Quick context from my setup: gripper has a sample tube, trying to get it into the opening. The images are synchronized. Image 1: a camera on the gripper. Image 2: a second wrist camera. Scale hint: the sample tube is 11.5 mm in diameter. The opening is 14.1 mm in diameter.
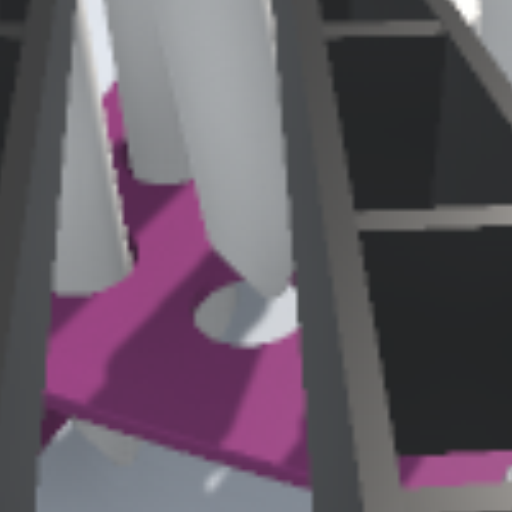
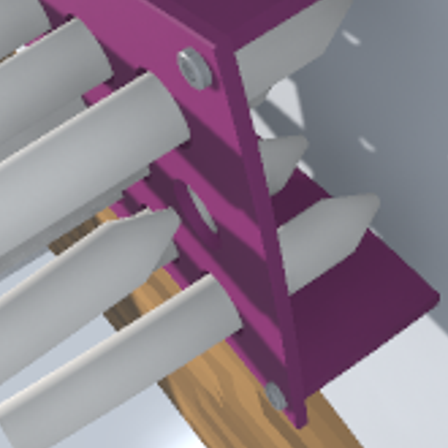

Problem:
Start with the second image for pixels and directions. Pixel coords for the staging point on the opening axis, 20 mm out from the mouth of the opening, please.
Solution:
[97, 278]
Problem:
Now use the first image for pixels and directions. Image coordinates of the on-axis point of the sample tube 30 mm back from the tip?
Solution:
[229, 86]
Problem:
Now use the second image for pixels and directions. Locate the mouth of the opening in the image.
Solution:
[197, 215]
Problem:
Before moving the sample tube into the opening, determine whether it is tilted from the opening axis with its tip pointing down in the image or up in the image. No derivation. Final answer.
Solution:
up
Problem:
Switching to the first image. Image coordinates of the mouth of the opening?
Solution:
[251, 303]
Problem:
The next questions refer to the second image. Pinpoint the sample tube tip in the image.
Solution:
[175, 215]
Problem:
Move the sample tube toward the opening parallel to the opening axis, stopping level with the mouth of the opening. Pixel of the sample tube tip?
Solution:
[195, 202]
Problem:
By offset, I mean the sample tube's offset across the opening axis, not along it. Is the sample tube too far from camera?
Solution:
No
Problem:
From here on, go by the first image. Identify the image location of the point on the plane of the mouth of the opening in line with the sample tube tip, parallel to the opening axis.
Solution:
[276, 314]
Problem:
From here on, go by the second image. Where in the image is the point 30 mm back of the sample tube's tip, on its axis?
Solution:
[26, 322]
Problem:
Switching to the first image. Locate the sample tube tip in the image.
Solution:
[273, 290]
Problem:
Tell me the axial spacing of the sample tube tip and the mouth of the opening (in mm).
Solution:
4 mm
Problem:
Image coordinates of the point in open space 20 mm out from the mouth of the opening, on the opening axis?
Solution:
[233, 173]
